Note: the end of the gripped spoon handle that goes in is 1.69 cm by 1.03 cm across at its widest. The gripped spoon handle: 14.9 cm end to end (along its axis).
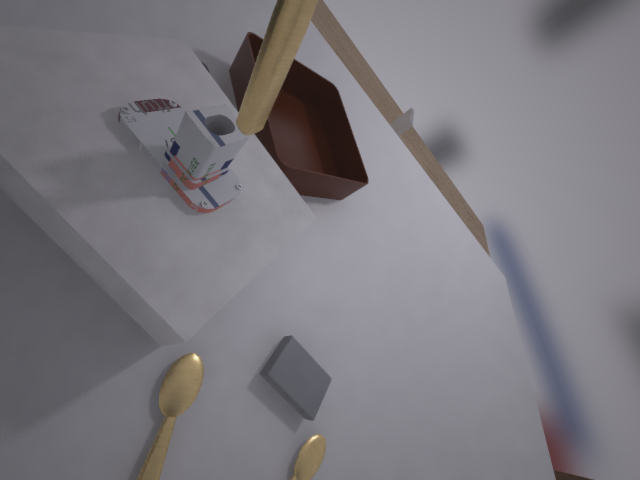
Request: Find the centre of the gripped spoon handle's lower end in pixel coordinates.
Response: [247, 130]

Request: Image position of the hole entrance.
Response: [220, 124]

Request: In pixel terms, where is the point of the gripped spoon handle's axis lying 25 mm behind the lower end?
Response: [264, 88]

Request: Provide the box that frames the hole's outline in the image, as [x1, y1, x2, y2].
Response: [204, 114, 234, 135]

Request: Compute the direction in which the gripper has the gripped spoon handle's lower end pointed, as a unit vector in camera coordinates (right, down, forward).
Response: [-0.53, 0.47, 0.71]

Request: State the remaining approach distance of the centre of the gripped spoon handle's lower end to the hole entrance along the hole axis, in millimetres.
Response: 15.8 mm

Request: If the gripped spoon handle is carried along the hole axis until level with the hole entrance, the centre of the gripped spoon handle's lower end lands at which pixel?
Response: [235, 147]

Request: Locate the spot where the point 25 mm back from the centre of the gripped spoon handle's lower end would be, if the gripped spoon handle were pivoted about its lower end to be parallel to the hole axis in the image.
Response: [271, 96]

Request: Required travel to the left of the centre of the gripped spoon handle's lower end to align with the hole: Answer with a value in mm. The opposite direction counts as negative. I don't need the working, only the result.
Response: 12.8

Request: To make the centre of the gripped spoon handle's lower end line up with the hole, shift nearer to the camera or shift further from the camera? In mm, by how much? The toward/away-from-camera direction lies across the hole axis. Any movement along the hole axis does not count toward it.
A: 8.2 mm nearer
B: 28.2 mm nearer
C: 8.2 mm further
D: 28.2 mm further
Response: C

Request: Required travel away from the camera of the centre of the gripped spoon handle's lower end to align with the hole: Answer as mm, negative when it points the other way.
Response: 8.2

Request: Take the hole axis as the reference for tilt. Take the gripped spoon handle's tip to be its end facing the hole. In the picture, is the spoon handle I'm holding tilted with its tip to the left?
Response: No

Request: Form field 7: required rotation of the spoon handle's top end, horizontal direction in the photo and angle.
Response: Right, 10.2°

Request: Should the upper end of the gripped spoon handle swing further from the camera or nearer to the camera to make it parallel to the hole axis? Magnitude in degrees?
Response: 4.5 deg nearer

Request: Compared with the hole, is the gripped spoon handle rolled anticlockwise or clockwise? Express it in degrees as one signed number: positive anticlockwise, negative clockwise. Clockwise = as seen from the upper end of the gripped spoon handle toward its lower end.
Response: 0.2

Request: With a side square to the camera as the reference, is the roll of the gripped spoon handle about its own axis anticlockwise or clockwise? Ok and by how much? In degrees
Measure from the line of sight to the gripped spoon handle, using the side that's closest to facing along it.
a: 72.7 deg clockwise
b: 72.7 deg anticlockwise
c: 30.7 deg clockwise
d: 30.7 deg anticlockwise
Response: c
